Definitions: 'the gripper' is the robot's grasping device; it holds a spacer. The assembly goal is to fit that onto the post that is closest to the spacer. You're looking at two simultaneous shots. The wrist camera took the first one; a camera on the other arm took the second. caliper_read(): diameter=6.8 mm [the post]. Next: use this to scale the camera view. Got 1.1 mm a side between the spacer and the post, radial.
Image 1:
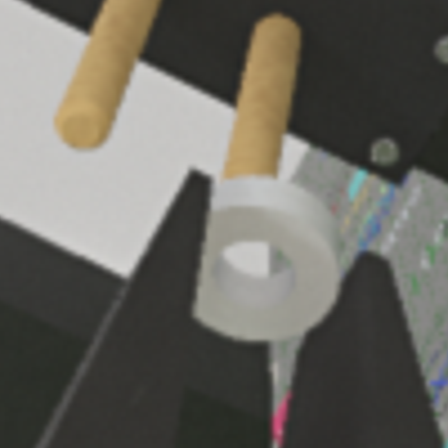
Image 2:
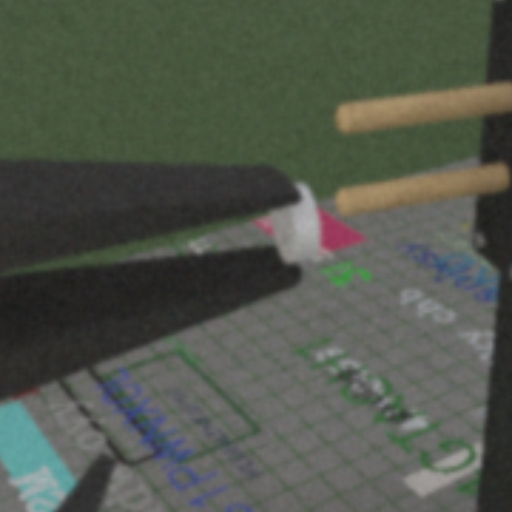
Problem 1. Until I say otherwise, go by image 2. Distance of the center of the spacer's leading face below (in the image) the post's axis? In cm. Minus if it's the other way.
0.29
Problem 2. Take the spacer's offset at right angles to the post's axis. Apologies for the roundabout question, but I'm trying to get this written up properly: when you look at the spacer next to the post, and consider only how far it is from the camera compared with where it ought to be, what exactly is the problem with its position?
It's too close to the camera
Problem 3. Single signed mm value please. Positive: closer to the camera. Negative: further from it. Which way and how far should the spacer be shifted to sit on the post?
-2.0
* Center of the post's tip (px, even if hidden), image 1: [243, 210]
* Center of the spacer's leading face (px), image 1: [260, 243]
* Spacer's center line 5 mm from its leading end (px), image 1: [255, 269]
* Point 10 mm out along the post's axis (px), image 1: [234, 259]
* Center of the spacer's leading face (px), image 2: [307, 221]
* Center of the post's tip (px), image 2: [339, 203]
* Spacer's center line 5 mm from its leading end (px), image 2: [287, 224]
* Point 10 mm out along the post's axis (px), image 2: [300, 210]
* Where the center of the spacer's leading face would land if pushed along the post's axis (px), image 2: [343, 215]
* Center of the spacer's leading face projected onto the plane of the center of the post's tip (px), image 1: [267, 197]
